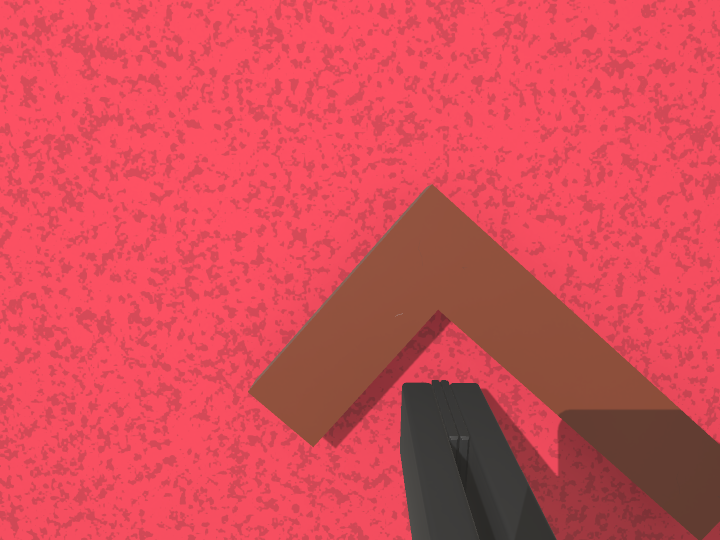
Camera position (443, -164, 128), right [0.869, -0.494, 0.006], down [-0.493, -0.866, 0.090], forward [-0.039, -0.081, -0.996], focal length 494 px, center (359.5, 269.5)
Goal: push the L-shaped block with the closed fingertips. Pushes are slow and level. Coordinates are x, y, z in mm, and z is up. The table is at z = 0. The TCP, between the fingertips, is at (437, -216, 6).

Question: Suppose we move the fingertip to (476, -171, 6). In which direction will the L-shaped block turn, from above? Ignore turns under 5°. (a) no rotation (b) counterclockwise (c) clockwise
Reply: c
